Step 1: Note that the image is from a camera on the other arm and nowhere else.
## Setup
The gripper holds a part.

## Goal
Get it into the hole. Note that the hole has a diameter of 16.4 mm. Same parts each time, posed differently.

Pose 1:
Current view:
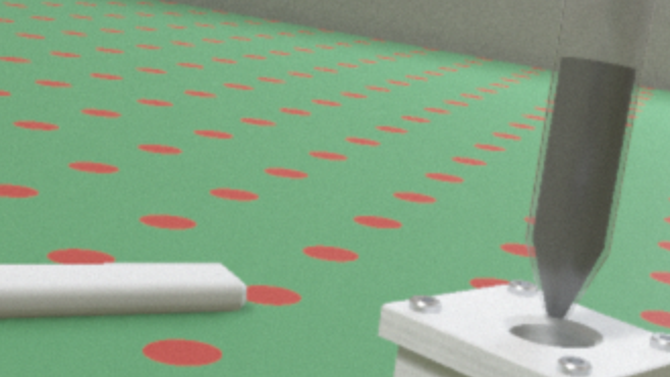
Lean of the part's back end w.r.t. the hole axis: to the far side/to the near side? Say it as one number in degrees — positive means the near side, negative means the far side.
0
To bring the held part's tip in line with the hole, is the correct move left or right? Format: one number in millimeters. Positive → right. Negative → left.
0.0
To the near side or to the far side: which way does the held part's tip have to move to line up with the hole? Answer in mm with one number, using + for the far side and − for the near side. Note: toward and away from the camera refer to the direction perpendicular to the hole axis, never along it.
0.0
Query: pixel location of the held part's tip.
(554, 319)
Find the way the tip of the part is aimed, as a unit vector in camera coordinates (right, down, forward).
[-0.16, 0.95, 0.25]

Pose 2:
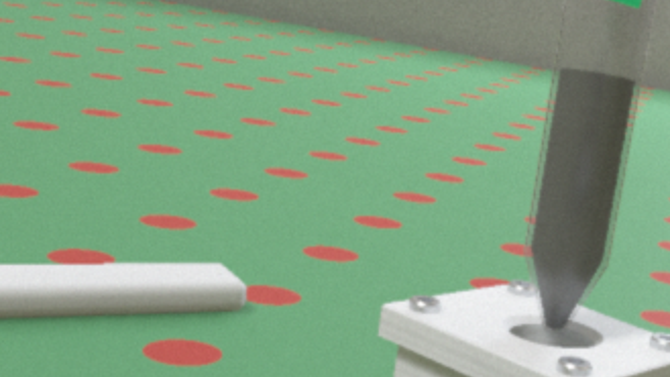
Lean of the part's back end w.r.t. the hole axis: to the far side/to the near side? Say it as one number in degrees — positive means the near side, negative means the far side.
0
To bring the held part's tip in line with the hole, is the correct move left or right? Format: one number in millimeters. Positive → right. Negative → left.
-0.1
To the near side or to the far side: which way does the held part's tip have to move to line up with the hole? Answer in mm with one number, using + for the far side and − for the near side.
0.2
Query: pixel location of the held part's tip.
(553, 330)
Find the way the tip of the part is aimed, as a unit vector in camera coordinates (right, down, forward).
[-0.16, 0.95, 0.25]

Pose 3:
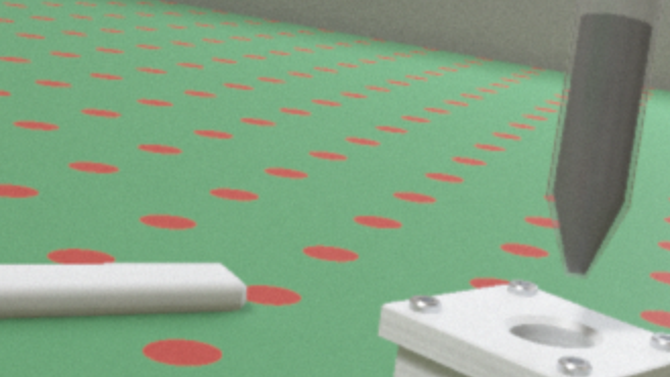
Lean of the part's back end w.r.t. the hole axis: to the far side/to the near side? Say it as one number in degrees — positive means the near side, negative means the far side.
-14
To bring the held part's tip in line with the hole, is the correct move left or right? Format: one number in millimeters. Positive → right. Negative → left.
-2.4
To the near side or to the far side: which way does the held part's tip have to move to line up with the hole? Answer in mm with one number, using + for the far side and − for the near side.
-0.5
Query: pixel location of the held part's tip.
(575, 277)
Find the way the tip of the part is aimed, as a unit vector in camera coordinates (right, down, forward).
[-0.16, 0.99, 0.00]

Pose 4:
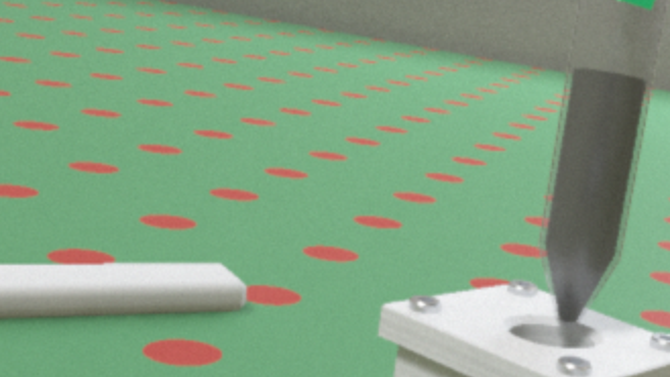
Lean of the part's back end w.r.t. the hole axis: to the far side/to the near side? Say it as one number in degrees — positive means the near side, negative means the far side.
0
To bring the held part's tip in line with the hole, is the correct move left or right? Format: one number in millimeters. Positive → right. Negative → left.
-2.3
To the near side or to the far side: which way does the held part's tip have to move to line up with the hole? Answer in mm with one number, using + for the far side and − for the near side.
-5.8
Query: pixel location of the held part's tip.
(566, 323)
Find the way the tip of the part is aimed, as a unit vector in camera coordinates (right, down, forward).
[-0.16, 0.95, 0.25]

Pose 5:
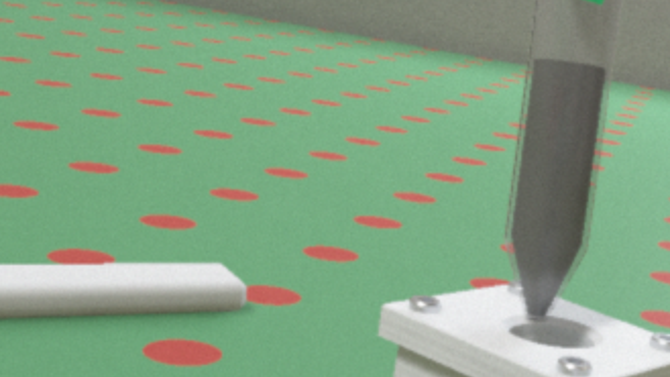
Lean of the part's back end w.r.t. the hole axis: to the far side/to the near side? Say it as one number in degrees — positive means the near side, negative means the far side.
-9
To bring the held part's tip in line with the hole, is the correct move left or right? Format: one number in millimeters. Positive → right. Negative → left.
3.5
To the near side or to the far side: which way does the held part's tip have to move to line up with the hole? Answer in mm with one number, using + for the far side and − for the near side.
-1.9
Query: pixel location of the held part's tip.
(535, 319)
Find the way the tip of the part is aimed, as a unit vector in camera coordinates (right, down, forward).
[-0.14, 0.99, 0.09]

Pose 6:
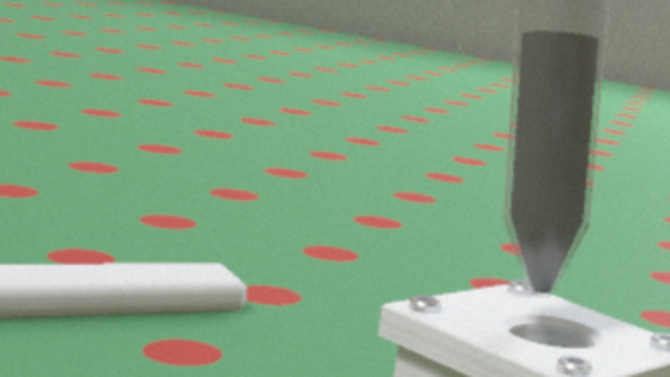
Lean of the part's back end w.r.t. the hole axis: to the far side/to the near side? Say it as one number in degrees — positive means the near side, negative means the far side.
4
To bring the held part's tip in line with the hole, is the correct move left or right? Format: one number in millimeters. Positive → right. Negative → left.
3.3
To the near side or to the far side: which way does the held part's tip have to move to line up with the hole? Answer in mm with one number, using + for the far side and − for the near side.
-1.8
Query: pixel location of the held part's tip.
(540, 294)
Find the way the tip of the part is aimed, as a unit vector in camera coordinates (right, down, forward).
[-0.08, 0.94, 0.32]

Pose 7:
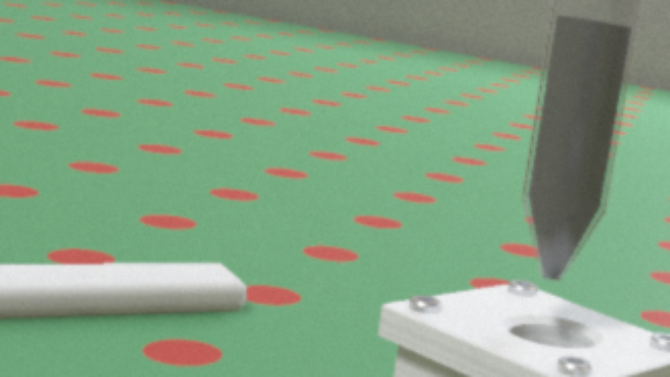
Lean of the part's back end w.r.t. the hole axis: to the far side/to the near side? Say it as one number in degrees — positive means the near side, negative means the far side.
0
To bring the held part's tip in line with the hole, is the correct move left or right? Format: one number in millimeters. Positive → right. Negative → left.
2.0
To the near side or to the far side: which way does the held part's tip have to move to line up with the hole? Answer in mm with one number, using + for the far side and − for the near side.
-4.0
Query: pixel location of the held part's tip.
(551, 277)
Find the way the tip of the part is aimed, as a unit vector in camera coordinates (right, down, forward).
[-0.16, 0.95, 0.25]
